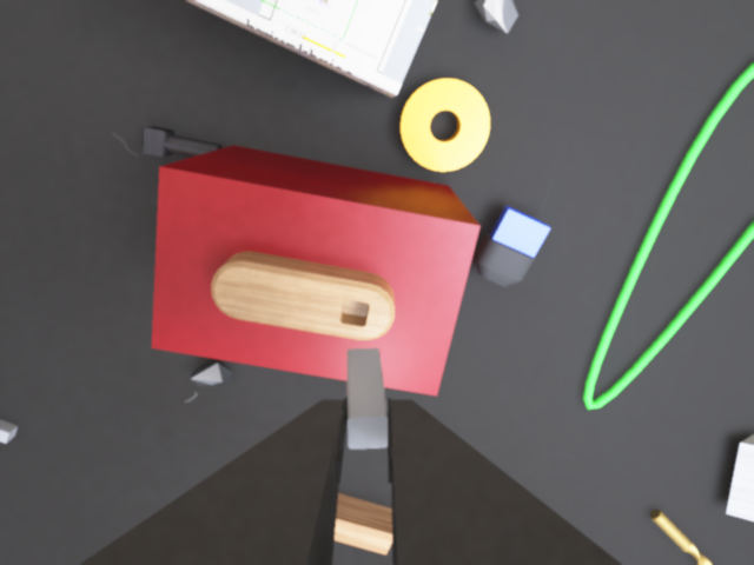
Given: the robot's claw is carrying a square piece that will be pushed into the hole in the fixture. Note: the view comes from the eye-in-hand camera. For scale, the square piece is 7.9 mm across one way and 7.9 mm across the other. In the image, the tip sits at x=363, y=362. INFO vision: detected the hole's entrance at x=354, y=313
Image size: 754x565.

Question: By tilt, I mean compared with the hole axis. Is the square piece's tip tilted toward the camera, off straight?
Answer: Yes.
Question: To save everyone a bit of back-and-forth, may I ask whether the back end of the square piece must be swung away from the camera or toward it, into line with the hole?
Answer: Toward
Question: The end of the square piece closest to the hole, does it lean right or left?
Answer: It leans left.
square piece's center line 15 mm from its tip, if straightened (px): x=360, y=395
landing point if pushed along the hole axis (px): x=368, y=298
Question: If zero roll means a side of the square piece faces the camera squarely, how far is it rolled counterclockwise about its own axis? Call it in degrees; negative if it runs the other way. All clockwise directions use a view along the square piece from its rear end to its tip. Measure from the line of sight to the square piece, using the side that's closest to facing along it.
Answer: -3
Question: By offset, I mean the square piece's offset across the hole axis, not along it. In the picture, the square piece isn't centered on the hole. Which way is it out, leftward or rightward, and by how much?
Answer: Rightward, 3.8 mm
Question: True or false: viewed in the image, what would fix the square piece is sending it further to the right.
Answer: False
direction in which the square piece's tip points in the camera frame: [-0.06, -0.42, 0.91]
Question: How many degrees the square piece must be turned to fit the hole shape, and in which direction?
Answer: 11° clockwise
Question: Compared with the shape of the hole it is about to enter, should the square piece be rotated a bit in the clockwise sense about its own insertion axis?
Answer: Yes
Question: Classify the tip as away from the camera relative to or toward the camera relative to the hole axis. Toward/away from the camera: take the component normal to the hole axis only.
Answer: toward
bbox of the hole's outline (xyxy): [339, 299, 370, 327]
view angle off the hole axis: 23°
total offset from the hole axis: 0.69 cm
